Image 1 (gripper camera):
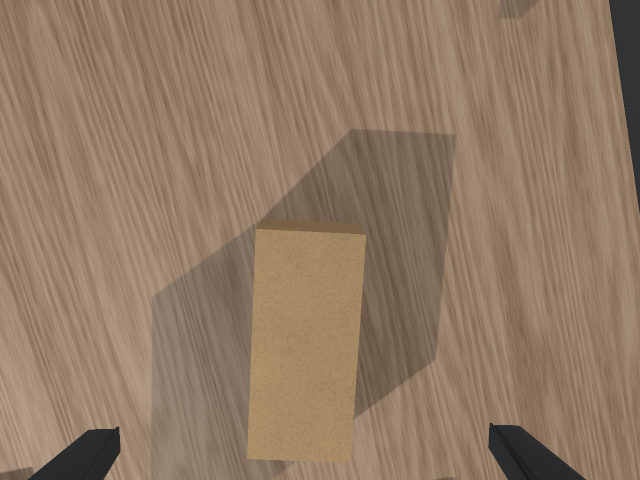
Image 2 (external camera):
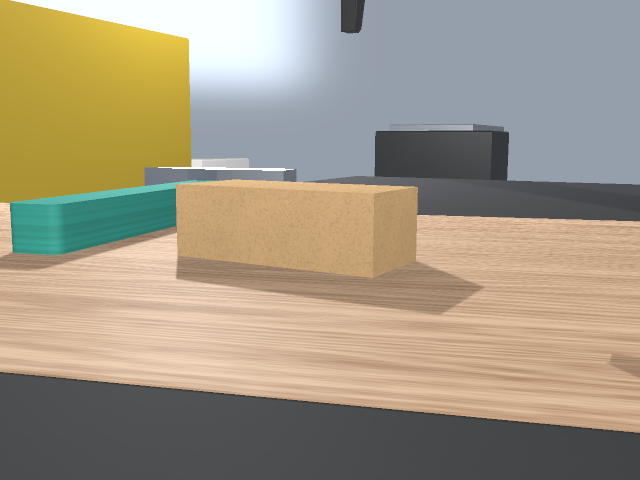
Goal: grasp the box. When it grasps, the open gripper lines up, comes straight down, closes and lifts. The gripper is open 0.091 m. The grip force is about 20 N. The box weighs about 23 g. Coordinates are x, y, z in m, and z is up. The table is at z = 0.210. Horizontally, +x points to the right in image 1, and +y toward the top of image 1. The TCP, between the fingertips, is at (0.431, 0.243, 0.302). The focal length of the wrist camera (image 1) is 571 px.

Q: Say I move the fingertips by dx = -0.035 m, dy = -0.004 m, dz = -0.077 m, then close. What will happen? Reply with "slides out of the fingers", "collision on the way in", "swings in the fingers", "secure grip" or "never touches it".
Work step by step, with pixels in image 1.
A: Open fingertips: (93, 345) and (333, 344)
Their height above the table: 0.014 m
Way in: a finger hits the box at (337, 365).
Answer: collision on the way in
